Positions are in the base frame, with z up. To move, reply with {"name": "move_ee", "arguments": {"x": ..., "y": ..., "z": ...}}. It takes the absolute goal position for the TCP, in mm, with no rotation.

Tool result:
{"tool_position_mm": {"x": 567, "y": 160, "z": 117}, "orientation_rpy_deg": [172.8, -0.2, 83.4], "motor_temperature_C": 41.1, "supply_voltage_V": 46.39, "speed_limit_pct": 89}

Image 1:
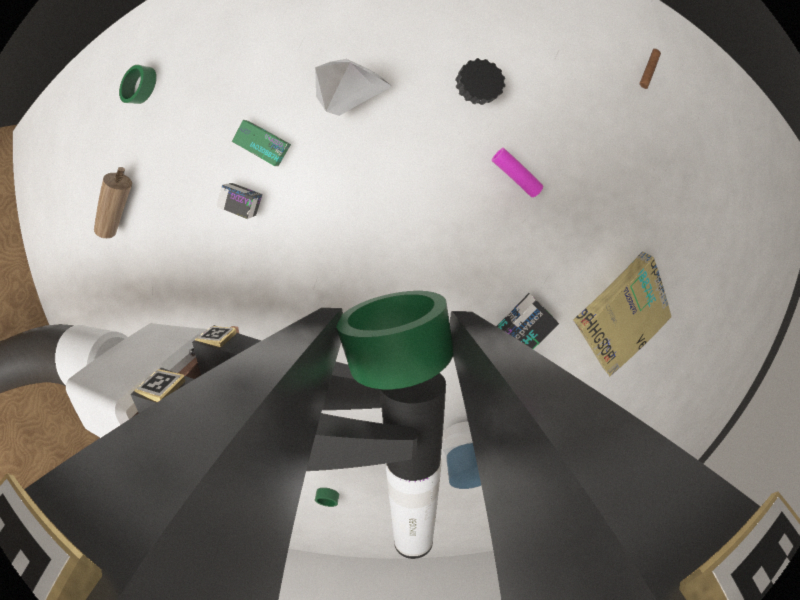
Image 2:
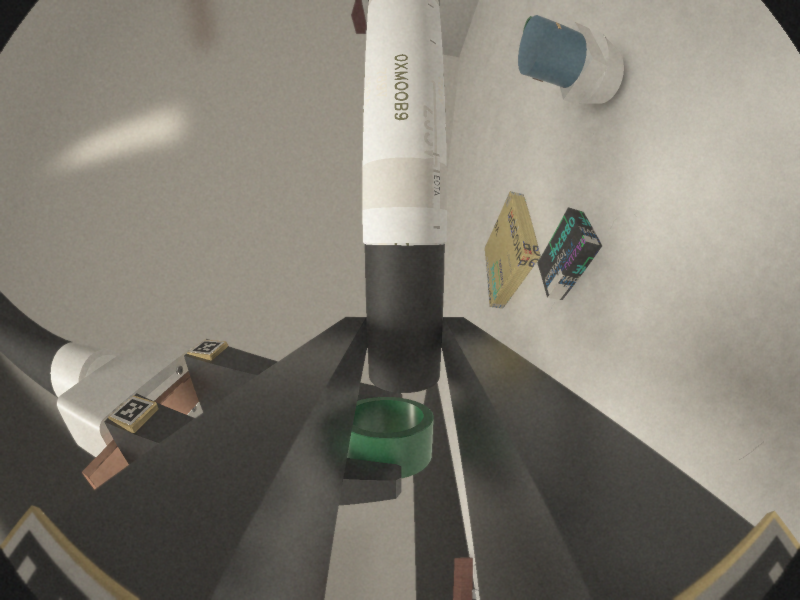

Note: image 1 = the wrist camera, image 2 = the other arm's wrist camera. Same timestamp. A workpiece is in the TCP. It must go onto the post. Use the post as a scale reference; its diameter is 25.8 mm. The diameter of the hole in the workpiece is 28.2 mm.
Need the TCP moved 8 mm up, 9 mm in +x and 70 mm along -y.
{"name": "move_ee", "arguments": {"x": 576, "y": 90, "z": 125}}
